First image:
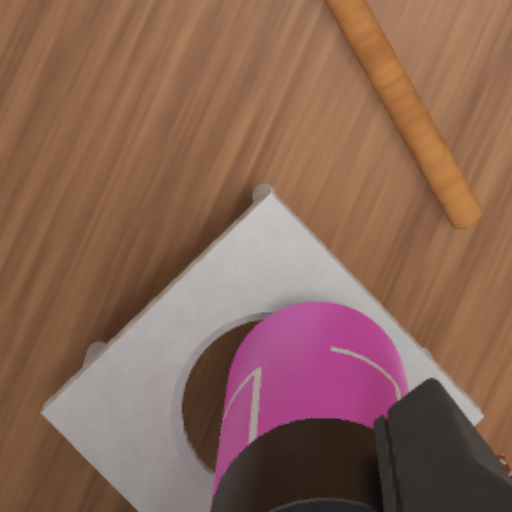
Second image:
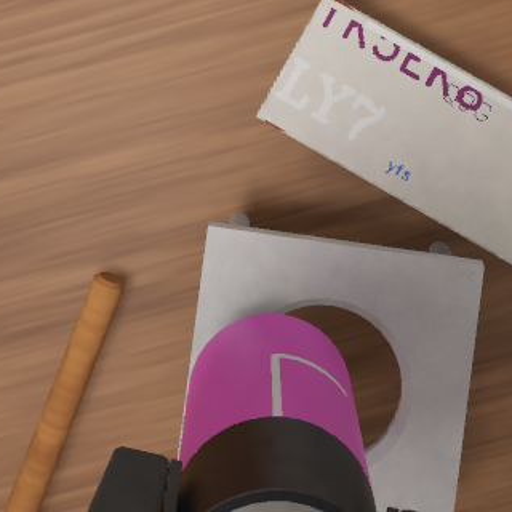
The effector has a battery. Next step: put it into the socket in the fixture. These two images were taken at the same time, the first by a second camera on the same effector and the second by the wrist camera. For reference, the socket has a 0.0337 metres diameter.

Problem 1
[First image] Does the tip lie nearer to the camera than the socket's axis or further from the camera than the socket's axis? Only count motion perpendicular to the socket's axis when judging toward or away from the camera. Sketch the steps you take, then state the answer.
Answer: The first image: tip at [317, 389], socket at [270, 411]
The second image: tip at [269, 393], socket at [322, 388]
Let g be the gap along the axis, d the offset away from the first image's camera, and s the offset to the right in the first image
s ≈ 9.1 mm
In the first image it looks -2.6 mm out along the axis: 0.45 g + 0.89 d - 0.04 s = -2.6
In the second image it looks 0.8 mm out along the axis: 0.4 g - 0.66 d - 0.64 s = 0.8
Solving: g = 6.8 mm, d = -5.9 mm
Answer: Nearer
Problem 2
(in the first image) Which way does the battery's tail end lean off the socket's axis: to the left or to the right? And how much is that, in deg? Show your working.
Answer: Tip at [317, 389]
30 mm back along its center line: [320, 484]
If it were straight, that would be at [333, 481]
The difference has a component of 14.0 px to the left
At about 6.42 px/mm, that's 14.0 / 6.42 = 2.2 mm
Its tail end leans asin(2.2 / 30) = 4° that way, so its tip points to the right
Answer: Left, 4 degrees
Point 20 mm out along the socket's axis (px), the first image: [275, 469]
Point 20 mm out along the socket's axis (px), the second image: [323, 435]
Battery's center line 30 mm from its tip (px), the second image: [272, 478]
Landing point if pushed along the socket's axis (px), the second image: [271, 378]
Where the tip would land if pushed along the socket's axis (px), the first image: [314, 372]
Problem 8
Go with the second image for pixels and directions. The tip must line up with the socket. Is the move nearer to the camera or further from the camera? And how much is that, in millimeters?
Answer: Further, 1.5 mm
